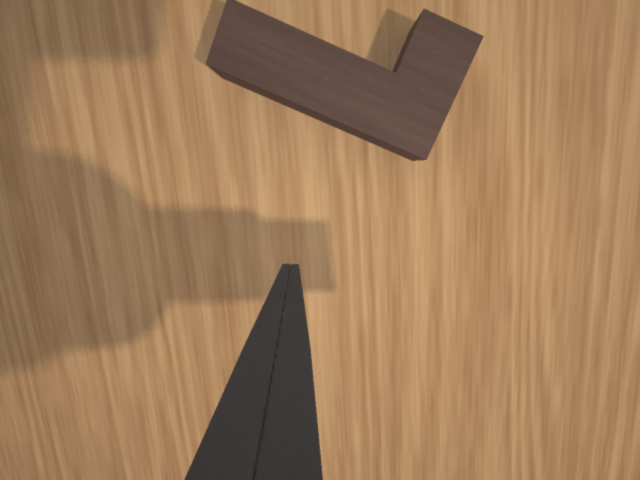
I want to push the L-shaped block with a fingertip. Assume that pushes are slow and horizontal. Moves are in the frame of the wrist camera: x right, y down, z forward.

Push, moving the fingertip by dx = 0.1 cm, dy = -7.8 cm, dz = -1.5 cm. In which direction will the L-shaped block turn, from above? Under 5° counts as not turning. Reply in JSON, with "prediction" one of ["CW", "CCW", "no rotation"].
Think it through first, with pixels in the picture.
The push goes from [291, 270] to [292, 10].
In the picture, it goes mostly up.
The center of mass is at [350, 83].
The push's line passes left of the center of mass.
Pushing up, left of the center of mass, turns it clockwise.
Answer: {"prediction": "CW"}
